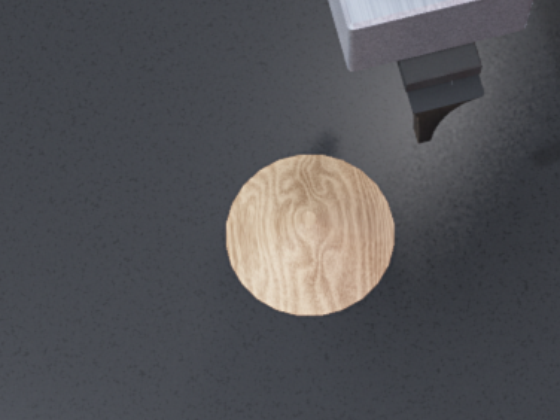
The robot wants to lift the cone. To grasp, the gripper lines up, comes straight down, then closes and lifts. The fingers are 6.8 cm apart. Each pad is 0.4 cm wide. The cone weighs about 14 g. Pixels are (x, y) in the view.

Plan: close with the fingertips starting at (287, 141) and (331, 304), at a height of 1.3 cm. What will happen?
It slips out of the fingers as they lift.
